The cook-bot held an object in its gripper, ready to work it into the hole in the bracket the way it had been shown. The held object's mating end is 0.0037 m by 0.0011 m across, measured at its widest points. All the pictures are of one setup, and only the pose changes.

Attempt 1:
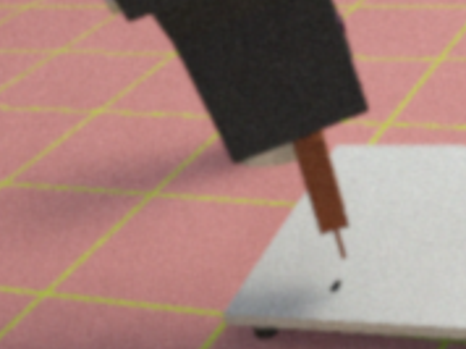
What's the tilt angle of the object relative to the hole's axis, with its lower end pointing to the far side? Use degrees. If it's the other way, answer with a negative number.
-3

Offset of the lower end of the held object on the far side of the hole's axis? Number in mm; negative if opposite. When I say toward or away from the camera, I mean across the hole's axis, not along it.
-1
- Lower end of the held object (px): [343, 255]
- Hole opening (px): [335, 286]

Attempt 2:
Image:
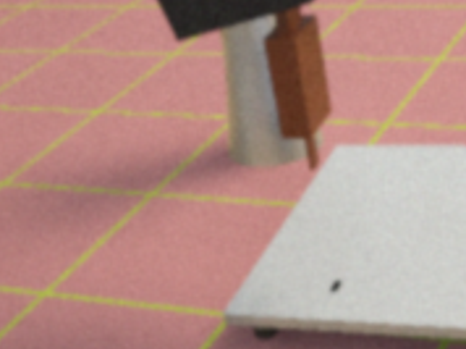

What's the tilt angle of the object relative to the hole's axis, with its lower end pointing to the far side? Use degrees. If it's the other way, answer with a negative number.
0

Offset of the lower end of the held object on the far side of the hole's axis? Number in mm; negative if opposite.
0
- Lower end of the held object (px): [314, 166]
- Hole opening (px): [335, 286]
